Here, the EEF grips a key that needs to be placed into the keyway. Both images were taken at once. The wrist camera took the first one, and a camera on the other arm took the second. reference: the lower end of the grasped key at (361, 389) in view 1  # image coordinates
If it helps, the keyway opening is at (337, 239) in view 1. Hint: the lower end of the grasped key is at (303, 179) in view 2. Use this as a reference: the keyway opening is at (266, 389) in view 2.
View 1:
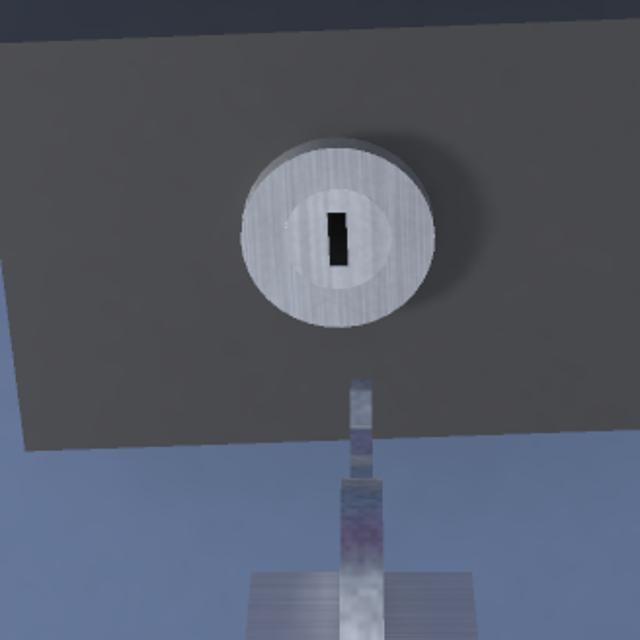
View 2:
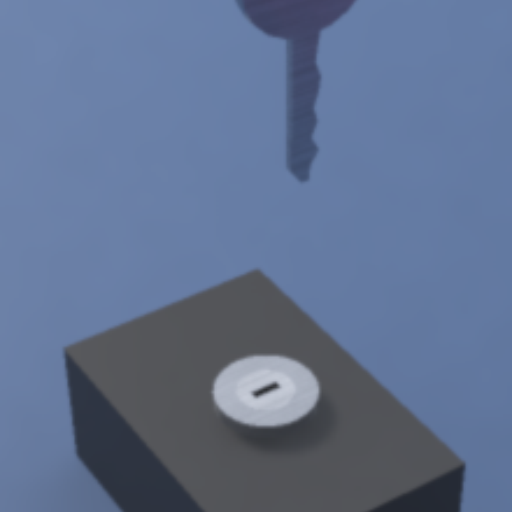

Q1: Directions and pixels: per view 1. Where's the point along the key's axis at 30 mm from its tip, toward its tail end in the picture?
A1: (361, 564)
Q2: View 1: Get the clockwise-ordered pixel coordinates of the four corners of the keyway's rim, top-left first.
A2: (327, 212), (346, 212), (348, 265), (329, 266)
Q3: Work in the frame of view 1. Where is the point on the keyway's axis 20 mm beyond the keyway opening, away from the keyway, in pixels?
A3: (336, 312)
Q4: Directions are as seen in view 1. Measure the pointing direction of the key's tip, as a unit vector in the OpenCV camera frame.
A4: [0.00, -0.44, 0.90]
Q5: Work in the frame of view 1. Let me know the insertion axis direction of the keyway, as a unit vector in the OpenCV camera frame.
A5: [0.00, -0.44, 0.90]
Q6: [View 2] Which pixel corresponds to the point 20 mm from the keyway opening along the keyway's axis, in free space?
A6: (265, 316)
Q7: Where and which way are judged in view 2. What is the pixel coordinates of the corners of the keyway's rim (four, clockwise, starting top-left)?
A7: (249, 392), (276, 381), (281, 386), (255, 398)
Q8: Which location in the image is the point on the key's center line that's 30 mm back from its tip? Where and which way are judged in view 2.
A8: (304, 36)
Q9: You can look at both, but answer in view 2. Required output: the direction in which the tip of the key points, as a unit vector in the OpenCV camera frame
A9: [0.02, 0.73, 0.68]
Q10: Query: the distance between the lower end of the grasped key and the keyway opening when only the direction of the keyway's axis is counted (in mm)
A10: 52.1 mm
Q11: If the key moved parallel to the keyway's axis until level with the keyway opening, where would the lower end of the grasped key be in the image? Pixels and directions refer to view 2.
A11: (300, 385)
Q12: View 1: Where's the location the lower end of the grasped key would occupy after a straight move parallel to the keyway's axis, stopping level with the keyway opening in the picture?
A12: (361, 181)
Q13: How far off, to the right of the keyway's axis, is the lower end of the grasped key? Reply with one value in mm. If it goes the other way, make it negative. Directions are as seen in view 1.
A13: +2.5
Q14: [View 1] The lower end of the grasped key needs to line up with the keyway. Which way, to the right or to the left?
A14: left
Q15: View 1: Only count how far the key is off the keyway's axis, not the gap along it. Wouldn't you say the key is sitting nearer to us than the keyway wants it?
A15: Yes
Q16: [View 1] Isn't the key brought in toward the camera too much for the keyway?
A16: Yes
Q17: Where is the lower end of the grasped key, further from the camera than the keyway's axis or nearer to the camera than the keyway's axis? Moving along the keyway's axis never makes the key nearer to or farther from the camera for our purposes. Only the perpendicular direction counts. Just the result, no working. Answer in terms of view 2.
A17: further
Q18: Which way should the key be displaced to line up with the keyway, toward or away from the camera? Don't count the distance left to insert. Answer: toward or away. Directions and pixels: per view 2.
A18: toward
